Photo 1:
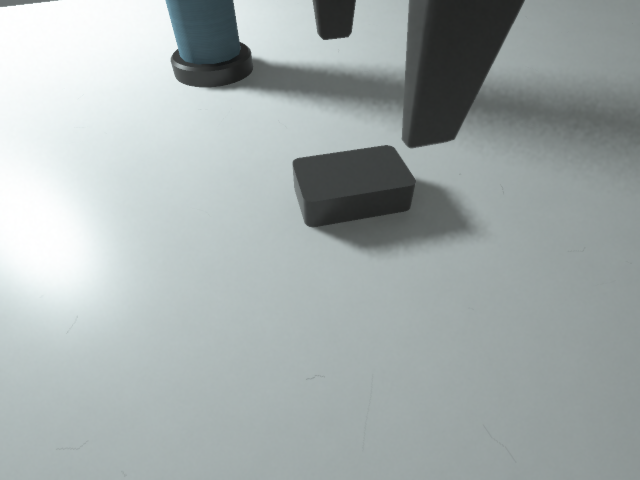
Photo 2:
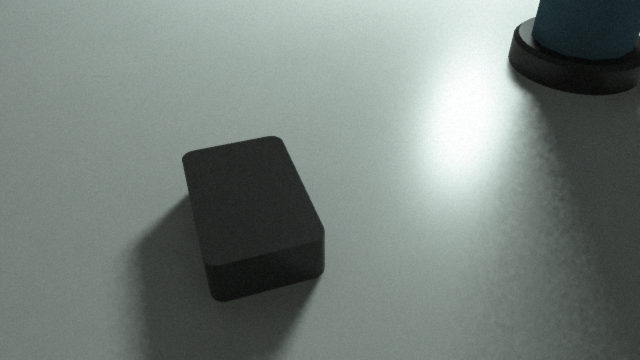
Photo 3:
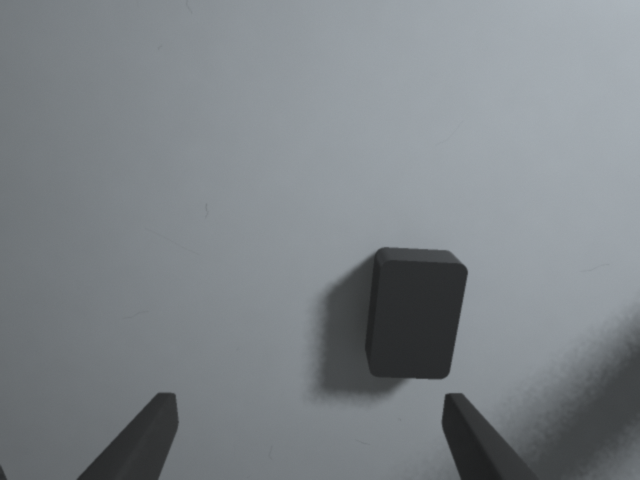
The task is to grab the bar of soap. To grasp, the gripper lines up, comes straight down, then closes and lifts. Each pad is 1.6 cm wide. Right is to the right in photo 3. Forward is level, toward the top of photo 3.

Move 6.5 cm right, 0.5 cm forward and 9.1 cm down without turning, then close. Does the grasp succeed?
No.

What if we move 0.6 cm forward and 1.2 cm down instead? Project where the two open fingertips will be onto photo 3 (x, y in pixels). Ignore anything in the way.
[186, 371] and [434, 372]

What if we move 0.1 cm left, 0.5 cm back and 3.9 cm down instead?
[205, 357] and [414, 358]

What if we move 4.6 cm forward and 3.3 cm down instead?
[192, 255] and [428, 257]

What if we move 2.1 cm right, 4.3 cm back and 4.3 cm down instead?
[258, 418] and [450, 418]

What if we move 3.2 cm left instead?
[86, 409] and [354, 409]

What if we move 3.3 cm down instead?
[202, 355] and [419, 355]
